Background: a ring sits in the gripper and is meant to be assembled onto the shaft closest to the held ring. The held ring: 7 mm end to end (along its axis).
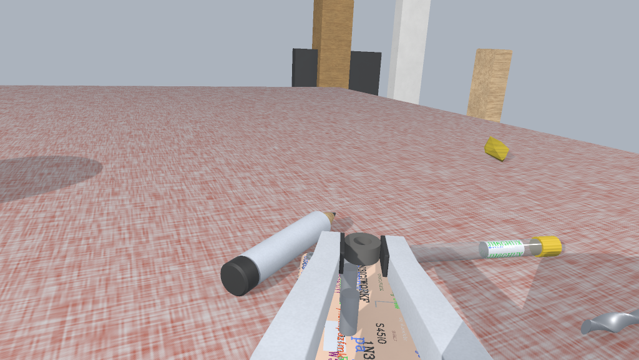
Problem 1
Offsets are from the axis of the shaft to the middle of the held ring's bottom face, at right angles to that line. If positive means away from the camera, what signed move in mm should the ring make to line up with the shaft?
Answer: +1.8 mm
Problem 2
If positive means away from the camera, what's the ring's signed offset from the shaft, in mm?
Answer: -1.8 mm
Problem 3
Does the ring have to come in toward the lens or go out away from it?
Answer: out
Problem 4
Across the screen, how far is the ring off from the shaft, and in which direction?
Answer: 4.2 mm to the right
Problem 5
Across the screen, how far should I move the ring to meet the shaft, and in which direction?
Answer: 4.2 mm to the left
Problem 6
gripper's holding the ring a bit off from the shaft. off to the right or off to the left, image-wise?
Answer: to the right
